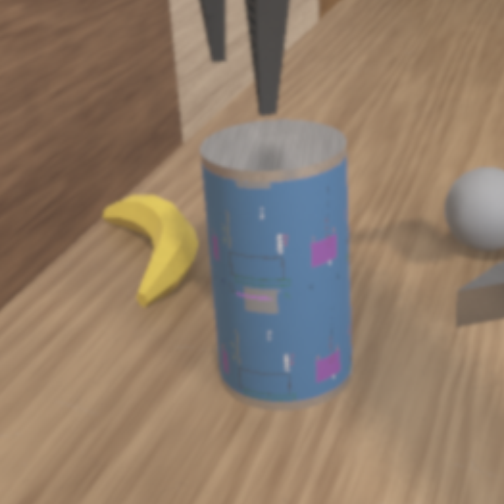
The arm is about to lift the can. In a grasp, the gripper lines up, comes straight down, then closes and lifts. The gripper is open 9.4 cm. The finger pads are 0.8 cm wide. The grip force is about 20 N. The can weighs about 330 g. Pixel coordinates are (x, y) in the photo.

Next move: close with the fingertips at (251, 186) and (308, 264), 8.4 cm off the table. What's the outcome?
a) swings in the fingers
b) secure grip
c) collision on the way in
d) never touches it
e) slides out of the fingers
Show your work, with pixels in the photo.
Way in: clear.
The fingers overlap it by 3.8 cm from their tips.
Width at the pads: 6.6 cm
Once gripped, the pads press on it head-on.
Weight: about 330 g
Center of mass: (279, 264), 0.1 cm horizontally from the middle of where it's gripped
The pads can hold that.
Answer: b
